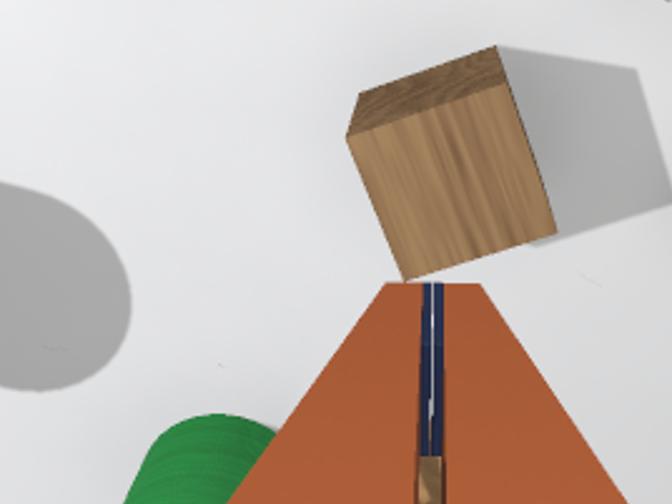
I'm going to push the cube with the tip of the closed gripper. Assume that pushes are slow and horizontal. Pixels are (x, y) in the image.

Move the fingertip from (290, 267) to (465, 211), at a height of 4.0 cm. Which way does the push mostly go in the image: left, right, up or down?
right

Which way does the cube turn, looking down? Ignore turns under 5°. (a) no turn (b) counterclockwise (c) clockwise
b
